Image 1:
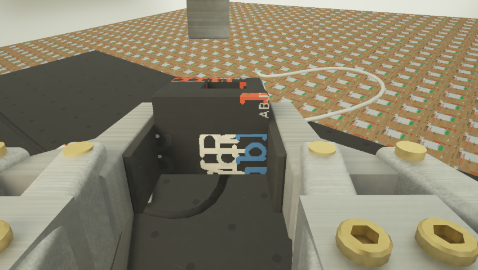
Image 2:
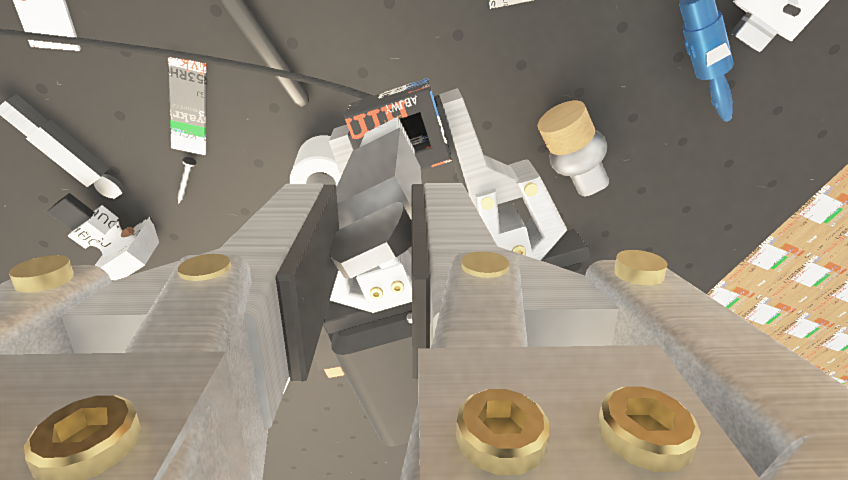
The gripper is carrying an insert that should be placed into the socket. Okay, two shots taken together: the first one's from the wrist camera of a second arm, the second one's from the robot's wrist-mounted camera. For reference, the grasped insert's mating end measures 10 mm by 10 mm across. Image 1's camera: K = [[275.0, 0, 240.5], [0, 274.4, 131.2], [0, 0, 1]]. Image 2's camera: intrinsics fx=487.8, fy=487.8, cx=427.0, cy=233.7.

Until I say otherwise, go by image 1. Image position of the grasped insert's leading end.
(208, 38)
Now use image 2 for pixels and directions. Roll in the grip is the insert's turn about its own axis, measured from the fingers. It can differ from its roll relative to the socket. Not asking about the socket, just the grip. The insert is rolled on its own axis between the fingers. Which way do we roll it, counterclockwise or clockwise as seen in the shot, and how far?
Clockwise, 26°
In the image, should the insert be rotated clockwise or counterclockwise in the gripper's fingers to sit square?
clockwise
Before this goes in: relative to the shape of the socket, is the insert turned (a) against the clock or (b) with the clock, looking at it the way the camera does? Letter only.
a
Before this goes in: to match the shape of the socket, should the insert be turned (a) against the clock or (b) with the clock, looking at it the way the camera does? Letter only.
b
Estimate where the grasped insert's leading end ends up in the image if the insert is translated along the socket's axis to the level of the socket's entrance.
(391, 131)
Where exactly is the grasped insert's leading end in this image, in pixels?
(390, 140)
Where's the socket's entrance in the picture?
(408, 135)
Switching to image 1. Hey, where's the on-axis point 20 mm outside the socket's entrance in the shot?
(224, 1)
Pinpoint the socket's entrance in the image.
(225, 84)
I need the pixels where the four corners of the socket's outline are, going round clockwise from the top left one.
(207, 80), (246, 80), (247, 88), (202, 88)
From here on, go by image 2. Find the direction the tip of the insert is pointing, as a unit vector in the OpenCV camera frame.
[-0.03, -0.40, 0.91]
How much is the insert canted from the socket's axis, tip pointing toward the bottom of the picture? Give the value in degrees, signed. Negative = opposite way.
1
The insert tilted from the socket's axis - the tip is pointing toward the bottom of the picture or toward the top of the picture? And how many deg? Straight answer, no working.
1° down
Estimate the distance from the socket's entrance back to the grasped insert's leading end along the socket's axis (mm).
11
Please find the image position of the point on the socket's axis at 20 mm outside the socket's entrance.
(408, 153)
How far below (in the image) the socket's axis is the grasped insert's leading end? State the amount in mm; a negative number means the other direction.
-1
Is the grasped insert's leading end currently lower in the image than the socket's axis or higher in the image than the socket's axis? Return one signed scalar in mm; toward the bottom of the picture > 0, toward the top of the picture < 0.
-1
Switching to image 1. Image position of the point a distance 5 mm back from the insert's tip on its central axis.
(207, 17)
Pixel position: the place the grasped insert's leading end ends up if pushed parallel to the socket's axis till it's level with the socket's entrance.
(210, 82)
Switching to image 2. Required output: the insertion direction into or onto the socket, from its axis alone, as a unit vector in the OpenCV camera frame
[-0.03, -0.41, 0.91]
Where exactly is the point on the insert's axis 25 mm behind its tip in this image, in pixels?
(385, 165)
